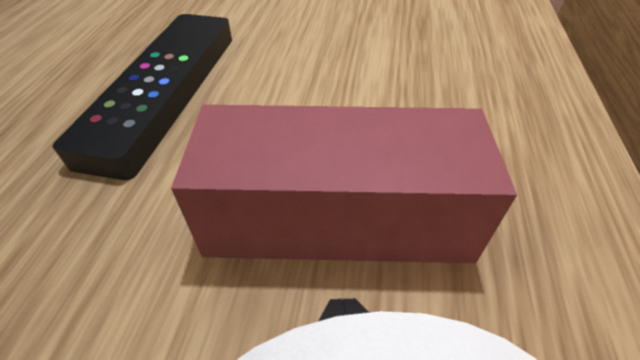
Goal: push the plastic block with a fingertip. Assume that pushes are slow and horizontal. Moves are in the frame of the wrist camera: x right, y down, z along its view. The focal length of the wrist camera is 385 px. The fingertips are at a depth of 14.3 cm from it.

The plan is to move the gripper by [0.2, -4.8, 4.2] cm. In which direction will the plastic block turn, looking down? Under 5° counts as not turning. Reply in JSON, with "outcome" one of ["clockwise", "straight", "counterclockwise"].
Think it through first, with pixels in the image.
The push goes from [342, 304] to [340, 177].
In the image, it goes mostly up.
The center of mass is at [339, 184]. Projected to the push's height, it's at [340, 165].
The push's line passes through the center of mass.
Pushing up, through the center of mass, slides it with almost no turn.
Answer: {"outcome": "straight"}

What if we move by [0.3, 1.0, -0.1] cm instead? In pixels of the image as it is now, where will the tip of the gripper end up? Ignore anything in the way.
[350, 332]

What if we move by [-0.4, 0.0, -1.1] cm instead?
[331, 315]

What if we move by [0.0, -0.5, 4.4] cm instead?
[337, 265]

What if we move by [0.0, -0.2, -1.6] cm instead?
[345, 313]

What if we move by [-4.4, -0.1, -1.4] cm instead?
[214, 314]
